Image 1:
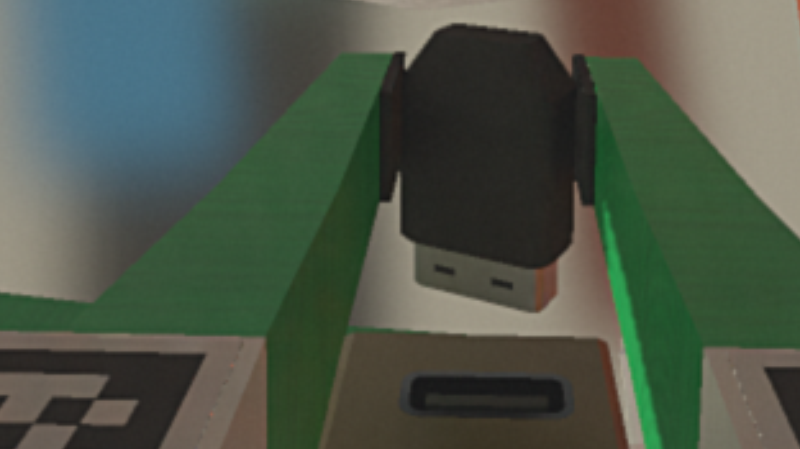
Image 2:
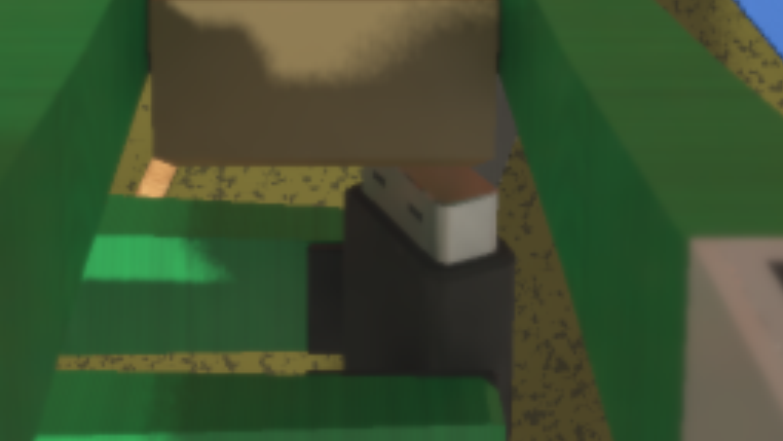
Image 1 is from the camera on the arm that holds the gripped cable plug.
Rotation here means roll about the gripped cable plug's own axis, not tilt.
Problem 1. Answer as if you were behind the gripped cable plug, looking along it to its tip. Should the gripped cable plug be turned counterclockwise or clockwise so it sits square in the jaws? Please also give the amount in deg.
counterclockwise, 25°
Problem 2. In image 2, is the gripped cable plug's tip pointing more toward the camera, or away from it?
toward
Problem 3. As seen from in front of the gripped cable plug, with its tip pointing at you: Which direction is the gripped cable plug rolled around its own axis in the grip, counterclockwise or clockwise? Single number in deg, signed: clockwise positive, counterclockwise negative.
-25
